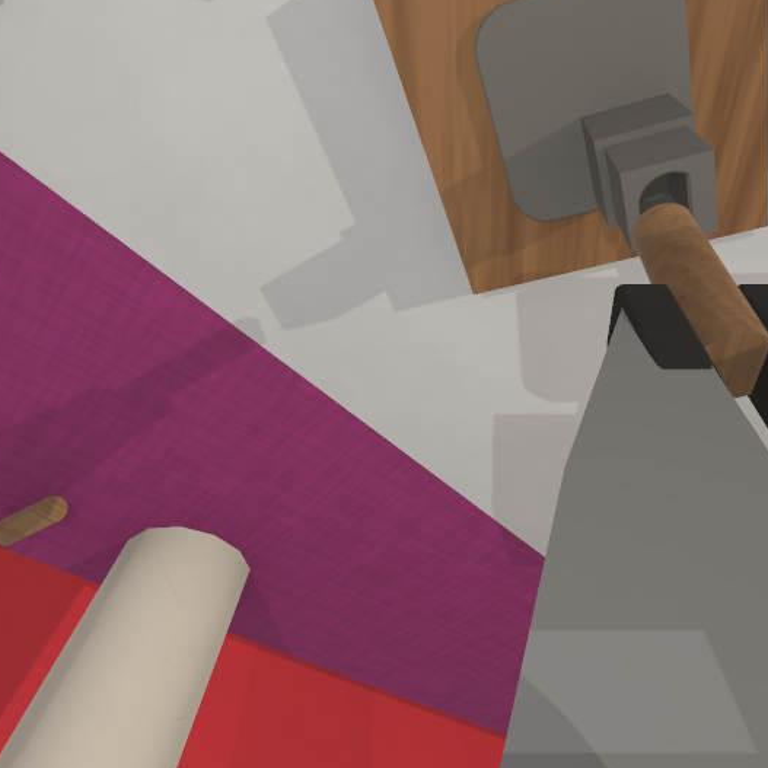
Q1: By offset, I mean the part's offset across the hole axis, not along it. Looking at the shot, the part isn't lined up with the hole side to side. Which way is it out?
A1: Left
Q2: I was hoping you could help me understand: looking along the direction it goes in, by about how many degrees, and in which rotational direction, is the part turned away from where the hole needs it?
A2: 16° clockwise
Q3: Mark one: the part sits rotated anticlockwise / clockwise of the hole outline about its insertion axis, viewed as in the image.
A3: clockwise
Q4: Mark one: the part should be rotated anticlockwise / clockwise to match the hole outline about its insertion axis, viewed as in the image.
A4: anticlockwise
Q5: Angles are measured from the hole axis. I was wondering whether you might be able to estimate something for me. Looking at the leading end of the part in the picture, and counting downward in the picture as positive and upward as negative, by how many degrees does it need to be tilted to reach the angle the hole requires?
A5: +3°
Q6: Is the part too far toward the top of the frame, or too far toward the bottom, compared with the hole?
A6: Too far toward the bottom
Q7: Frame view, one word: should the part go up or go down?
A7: up
